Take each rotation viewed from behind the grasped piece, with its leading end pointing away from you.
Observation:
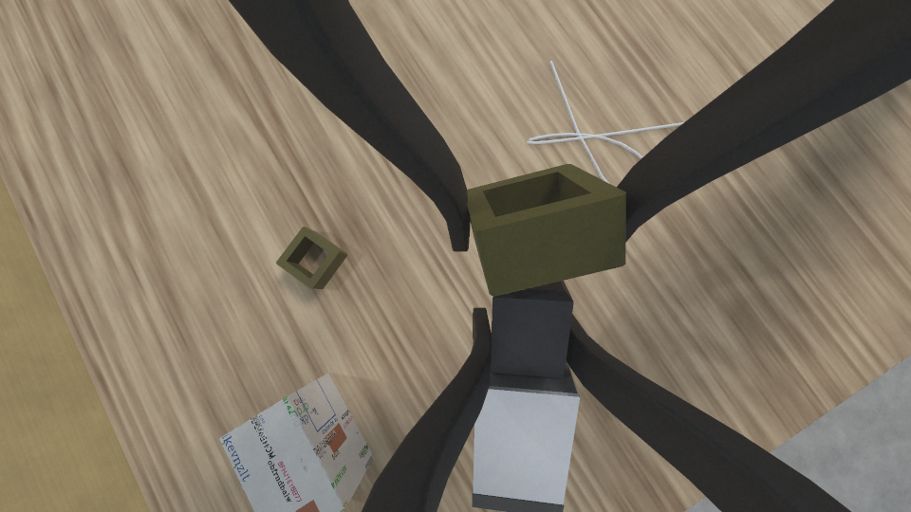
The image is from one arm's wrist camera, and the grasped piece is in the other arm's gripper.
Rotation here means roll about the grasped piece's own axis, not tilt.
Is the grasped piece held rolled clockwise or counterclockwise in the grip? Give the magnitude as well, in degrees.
counterclockwise, 10.8 degrees
